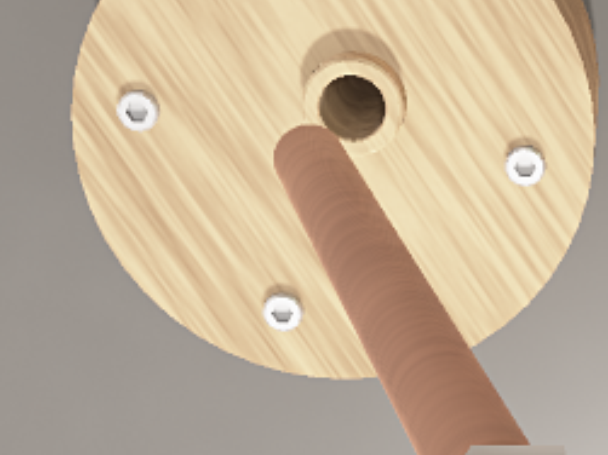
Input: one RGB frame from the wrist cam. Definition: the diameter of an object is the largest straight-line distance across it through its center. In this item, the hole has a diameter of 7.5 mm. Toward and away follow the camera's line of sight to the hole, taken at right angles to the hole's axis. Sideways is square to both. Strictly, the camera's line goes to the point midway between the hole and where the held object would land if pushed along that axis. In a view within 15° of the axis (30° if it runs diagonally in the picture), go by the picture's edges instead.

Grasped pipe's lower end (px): [308, 157]
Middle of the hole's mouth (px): [351, 108]
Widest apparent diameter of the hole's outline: 68 px
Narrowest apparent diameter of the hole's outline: 64 px
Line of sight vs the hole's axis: 16 degrees
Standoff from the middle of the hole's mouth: 17.7 mm
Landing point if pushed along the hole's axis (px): [334, 116]
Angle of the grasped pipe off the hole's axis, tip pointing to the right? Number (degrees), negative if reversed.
-17
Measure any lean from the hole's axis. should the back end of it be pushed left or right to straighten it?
left
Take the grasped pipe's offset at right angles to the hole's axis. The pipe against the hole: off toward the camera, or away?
away
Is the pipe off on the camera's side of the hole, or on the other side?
the other side
